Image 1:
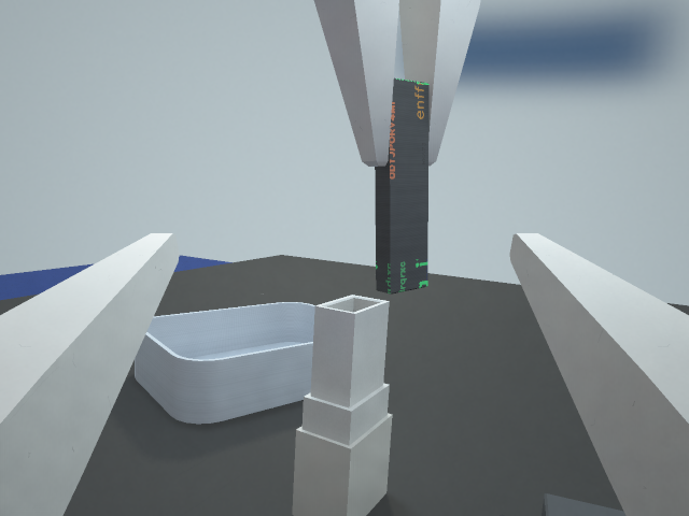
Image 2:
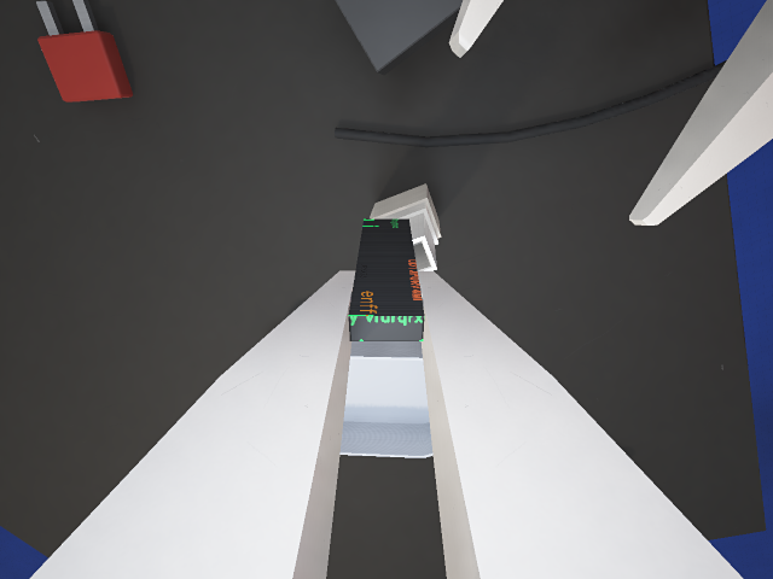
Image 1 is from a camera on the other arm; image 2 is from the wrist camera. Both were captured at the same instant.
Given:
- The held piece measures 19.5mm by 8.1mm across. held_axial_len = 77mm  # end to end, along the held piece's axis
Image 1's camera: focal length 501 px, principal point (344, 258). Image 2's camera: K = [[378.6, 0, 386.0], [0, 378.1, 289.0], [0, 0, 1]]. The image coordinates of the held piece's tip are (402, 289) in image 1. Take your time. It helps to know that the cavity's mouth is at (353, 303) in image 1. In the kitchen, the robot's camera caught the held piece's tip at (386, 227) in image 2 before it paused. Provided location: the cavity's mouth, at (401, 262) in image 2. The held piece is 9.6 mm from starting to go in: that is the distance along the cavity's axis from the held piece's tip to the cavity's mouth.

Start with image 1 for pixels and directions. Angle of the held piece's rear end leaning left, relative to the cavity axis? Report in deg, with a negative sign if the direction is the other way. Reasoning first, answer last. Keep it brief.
Tip at (402, 289)
50 mm back along its center line: (402, 156)
If it were straight, that would be at (412, 156)
The difference has a component of 10.1 px left
At about 2.72 px/mm, that's 10.1 / 2.72 = 3.7 mm
Its rear end leans asin(3.7 / 50) = 4° that way, so its tip points right
=> 4
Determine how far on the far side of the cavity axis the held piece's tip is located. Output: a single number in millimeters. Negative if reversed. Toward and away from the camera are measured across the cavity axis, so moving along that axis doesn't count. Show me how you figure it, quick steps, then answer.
Image 1: tip at (402, 289), cavity at (353, 303)
Image 2: tip at (386, 227), cavity at (401, 262)
Let g be the gap along the axis, d the offset away from image 1's camera, and s the offset to the right in image 1
s ≈ 18.8 mm
In image 1 it looks 6.7 mm out along the axis: 0.98 g + 0.22 d - 0.01 s = 6.7
In image 2 it looks -14.7 mm out along the axis: 0.4 g + 0.72 d - 0.56 s = -14.7
Solving: g = 9.5 mm, d = -11.1 mm
=> -11.1
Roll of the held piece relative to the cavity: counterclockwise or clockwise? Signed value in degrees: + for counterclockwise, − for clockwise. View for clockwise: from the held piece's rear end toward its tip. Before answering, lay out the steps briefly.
Across its tip, its midline runs from (384, 292) to (419, 285)
Matched to the cavity, that would run from (391, 293) to (411, 284)
So it's rolled about 22° clockwise
=> -22
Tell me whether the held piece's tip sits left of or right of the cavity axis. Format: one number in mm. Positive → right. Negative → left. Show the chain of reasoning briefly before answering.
Tip at (402, 289), cavity at (353, 303)
Gap along the axis ≈ 9.6 mm
Pushed straight in, it lands at (400, 313)
Its miss has a component of 47.4 px right
Scale that way ≈ 2.51 px/mm
Offset = 47.4 / 2.51 = 18.9 mm
=> 18.9
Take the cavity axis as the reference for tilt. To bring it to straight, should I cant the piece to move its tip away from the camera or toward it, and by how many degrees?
Tip toward the camera, 2°
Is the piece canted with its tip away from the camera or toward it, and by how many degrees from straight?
Tip away from the camera, 2°
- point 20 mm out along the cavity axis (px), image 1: (356, 255)
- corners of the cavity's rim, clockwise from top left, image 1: (323, 305), (354, 296), (382, 301), (353, 311)
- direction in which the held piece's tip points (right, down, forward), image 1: [0.02, 0.99, 0.16]
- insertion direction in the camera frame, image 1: [-0.06, 0.99, 0.13]
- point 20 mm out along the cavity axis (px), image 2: (399, 281)
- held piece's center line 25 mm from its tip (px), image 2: (386, 250)
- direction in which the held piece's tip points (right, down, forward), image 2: [0.00, -0.49, 0.87]
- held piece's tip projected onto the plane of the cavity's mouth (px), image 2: (388, 220)
